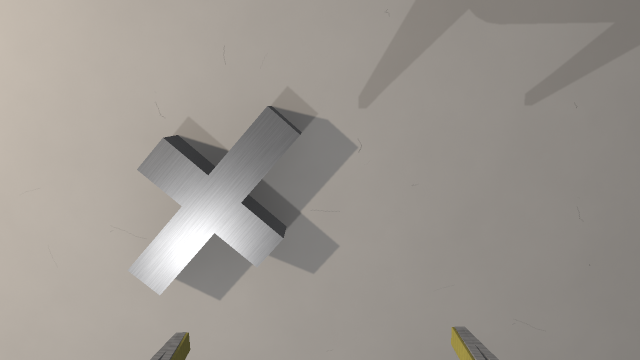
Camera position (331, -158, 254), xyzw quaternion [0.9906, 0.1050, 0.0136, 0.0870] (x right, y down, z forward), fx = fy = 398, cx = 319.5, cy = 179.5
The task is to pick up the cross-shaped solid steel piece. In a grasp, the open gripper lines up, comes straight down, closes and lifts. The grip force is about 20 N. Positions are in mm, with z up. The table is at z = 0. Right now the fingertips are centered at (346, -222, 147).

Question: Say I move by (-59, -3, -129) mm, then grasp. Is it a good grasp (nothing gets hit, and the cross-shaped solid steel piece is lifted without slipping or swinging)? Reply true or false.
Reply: true

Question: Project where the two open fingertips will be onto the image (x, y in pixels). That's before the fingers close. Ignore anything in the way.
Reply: (158, 205) and (285, 202)

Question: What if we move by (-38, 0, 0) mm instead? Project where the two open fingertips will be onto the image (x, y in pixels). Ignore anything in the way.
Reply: (61, 316) and (326, 311)

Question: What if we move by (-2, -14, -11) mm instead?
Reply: (187, 357) and (422, 352)
